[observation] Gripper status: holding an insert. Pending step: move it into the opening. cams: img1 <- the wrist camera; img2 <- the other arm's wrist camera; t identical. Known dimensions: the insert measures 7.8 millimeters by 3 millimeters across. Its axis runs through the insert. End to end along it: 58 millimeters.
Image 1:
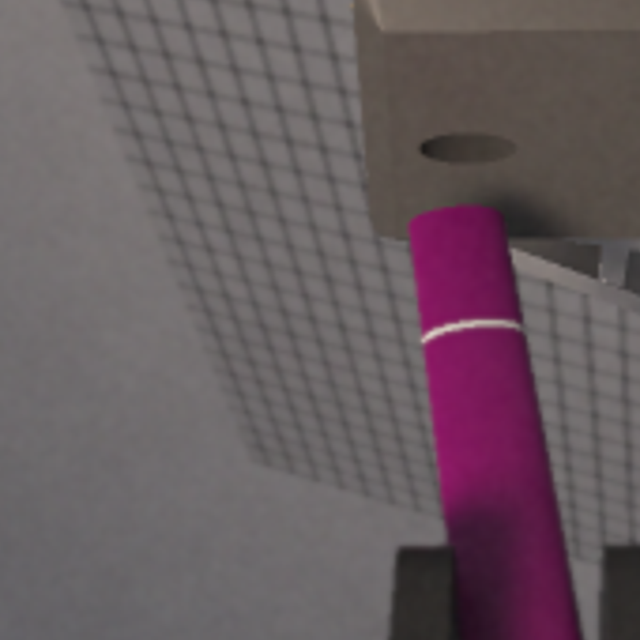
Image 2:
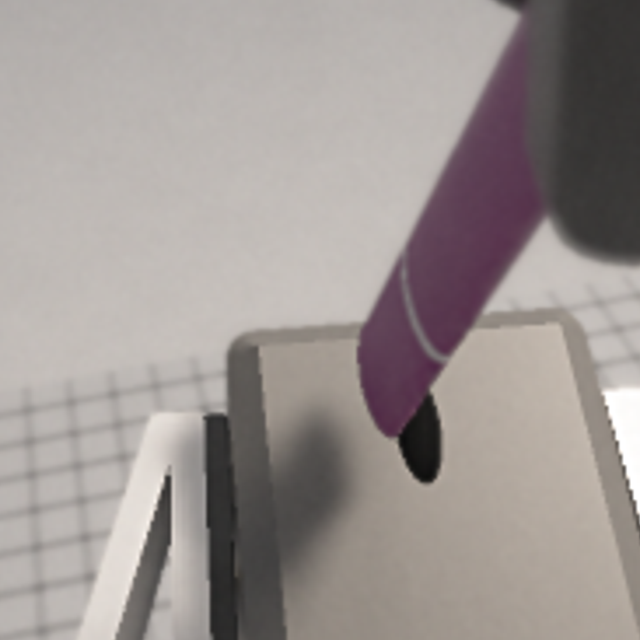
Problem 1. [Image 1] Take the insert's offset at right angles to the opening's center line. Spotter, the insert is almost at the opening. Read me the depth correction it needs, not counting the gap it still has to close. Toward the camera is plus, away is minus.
+2.7 mm
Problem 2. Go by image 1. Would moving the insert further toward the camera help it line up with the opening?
Yes
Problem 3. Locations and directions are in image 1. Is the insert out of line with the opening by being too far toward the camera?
No
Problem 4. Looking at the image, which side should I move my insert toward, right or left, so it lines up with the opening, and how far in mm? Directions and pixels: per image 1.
Right, 1.1 mm
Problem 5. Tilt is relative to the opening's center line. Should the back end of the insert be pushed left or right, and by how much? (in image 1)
Left, 5°
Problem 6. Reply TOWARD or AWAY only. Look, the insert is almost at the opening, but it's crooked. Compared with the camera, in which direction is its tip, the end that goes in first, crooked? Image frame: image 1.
AWAY
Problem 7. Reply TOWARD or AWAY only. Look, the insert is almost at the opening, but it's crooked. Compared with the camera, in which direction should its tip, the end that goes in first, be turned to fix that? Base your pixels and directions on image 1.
TOWARD
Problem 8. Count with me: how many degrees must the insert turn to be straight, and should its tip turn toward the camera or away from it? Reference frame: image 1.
6 degrees, toward the camera.
